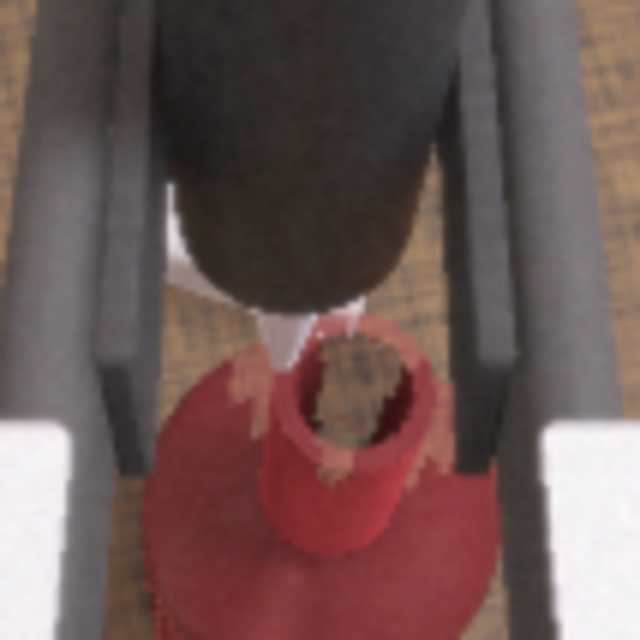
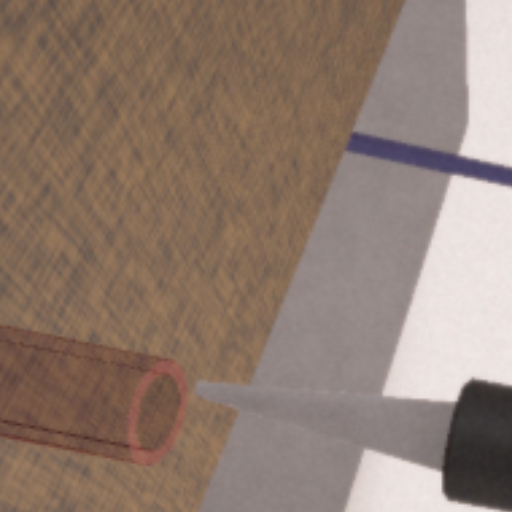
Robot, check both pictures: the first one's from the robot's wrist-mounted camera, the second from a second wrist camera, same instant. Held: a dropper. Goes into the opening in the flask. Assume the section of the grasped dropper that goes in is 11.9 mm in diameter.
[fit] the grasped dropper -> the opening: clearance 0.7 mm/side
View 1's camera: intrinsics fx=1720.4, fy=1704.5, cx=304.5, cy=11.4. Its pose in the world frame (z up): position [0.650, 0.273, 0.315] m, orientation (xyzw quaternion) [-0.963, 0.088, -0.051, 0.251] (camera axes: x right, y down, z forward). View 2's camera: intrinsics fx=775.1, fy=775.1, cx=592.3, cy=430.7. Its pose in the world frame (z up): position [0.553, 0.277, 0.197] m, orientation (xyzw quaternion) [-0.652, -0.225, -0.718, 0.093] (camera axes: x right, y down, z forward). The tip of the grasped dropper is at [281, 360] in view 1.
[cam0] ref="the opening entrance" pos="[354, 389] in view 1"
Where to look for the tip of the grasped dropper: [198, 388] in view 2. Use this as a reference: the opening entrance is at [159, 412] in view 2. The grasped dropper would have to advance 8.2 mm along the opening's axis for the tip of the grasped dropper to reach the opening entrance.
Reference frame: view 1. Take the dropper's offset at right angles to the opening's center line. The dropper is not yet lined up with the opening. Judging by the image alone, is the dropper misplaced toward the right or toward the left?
Toward the left

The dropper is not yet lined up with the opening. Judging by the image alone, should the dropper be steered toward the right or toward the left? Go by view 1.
Toward the right
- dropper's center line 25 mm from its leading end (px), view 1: [288, 275]
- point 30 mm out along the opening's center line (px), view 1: [379, 295]
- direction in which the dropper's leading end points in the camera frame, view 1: [-0.04, 0.49, 0.87]
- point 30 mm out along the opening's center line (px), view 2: [338, 448]
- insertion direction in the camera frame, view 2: [-0.98, -0.20, -0.05]
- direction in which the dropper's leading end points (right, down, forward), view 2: [-0.98, -0.19, -0.03]
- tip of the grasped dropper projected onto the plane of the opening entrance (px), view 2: [146, 378]
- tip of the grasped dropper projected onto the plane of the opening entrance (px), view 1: [278, 383]

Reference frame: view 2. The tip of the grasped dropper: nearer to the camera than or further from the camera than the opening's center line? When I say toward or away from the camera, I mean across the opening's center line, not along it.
nearer

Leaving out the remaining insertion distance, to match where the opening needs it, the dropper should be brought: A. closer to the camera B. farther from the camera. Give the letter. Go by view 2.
B
